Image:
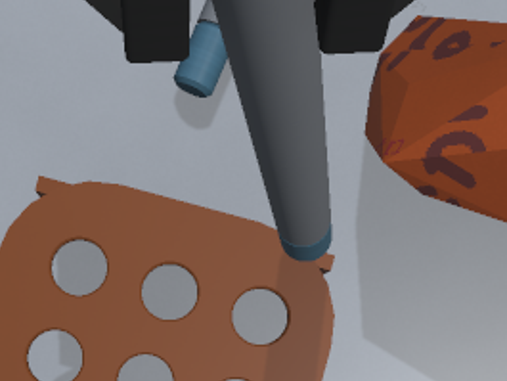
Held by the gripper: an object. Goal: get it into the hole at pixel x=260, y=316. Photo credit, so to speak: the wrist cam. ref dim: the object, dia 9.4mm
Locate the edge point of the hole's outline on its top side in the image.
(260, 288)
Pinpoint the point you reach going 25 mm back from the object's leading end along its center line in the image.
(300, 202)
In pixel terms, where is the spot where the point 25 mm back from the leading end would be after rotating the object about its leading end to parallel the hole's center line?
(326, 219)
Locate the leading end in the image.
(306, 237)
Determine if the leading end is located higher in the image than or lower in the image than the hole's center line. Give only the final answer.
higher
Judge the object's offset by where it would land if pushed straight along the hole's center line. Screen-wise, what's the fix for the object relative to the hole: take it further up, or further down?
Take it further down on the screen.
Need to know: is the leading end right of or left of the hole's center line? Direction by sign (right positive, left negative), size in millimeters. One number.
7.9
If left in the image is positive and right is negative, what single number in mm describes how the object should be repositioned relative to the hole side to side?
+7.9 mm
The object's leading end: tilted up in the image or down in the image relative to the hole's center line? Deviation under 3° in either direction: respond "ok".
down
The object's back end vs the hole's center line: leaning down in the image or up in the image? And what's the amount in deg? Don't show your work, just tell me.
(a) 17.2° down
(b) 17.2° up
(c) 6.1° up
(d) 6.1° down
c
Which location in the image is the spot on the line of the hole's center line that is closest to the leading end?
(263, 315)
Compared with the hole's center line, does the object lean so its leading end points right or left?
right
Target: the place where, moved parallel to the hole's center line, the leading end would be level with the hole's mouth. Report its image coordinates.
(302, 241)
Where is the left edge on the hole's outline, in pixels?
(232, 316)
